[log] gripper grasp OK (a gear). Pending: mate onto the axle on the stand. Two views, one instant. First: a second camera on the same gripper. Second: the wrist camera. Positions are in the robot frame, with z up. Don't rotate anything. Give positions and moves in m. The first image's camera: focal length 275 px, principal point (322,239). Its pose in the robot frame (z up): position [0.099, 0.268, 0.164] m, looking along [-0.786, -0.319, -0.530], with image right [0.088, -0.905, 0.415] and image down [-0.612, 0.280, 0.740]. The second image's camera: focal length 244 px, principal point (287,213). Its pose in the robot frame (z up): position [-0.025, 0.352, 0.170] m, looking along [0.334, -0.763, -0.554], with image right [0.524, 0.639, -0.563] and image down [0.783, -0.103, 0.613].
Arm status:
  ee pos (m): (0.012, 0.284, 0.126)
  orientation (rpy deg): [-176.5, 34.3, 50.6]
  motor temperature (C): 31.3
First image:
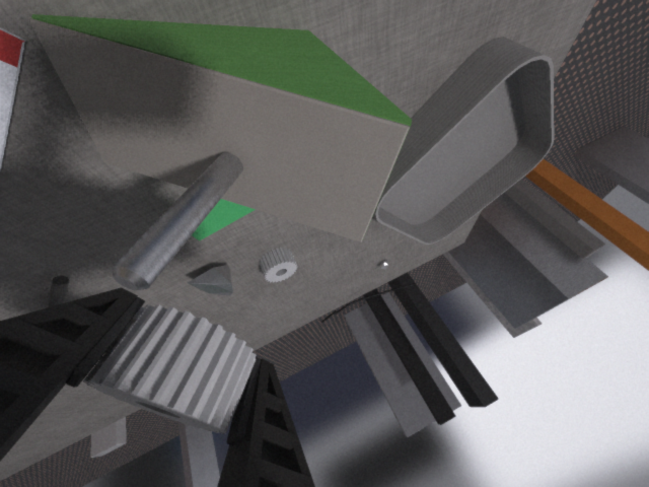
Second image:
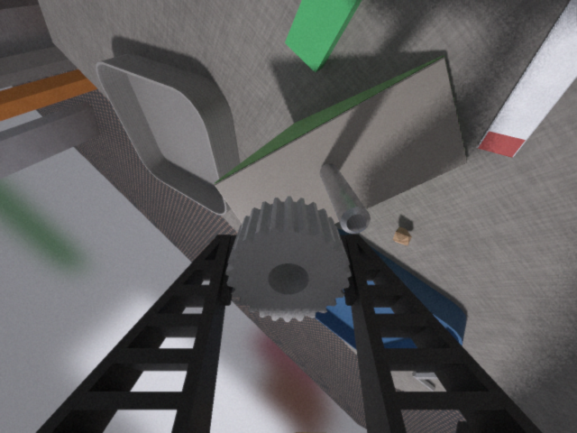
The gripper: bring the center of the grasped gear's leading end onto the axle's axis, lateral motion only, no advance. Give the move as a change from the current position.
(0.009, 0.018, -0.016)
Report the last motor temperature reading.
31.3 C
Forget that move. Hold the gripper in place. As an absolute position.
(0.012, 0.284, 0.126)
